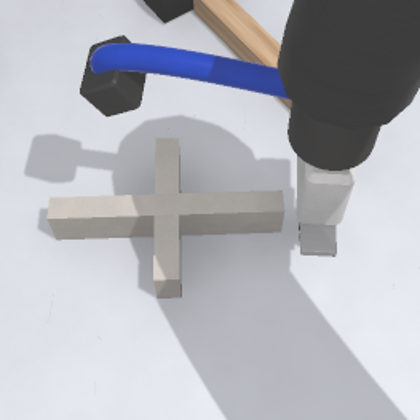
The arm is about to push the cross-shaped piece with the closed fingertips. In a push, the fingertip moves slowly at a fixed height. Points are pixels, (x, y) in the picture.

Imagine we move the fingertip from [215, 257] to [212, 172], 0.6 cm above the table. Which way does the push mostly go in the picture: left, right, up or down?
up

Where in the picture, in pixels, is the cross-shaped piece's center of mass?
[168, 215]

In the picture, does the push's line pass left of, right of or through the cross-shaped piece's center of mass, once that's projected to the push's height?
Right of it

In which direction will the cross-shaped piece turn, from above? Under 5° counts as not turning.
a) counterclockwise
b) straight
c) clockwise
a
